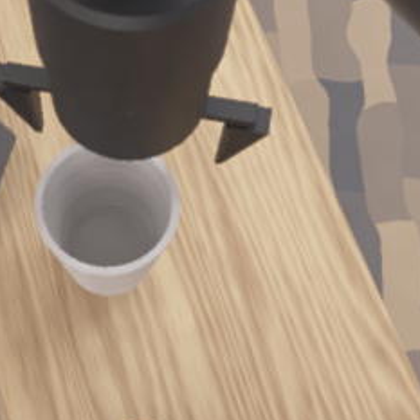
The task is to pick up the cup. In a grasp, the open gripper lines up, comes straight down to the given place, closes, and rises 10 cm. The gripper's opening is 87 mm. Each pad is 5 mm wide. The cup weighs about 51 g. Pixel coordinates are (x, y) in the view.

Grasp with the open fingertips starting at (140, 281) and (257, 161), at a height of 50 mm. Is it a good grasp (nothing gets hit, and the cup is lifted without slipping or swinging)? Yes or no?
No
